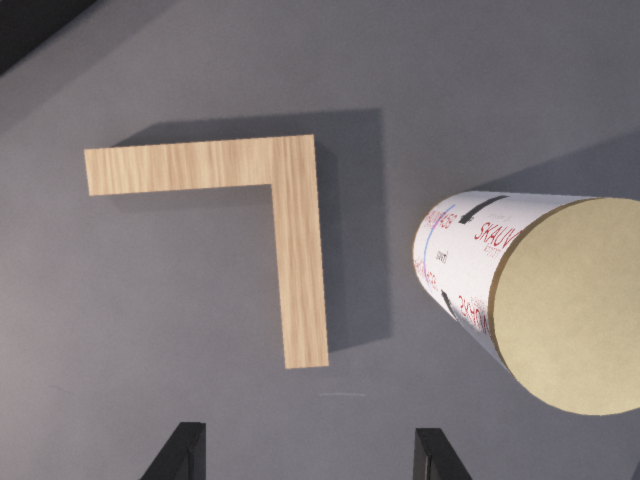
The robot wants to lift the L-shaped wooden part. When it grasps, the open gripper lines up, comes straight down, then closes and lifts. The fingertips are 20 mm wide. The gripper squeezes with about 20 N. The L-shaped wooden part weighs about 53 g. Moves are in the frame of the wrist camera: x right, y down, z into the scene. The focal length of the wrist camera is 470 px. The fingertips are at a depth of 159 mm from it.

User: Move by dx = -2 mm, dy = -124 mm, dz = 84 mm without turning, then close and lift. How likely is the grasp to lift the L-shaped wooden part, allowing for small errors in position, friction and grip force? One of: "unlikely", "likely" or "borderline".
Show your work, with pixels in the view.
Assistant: Open fingertips: (241, 137) and (377, 141)
Their height above the table: 10 mm
Way in: a finger hits the L-shaped wooden part at (238, 139).
Answer: unlikely
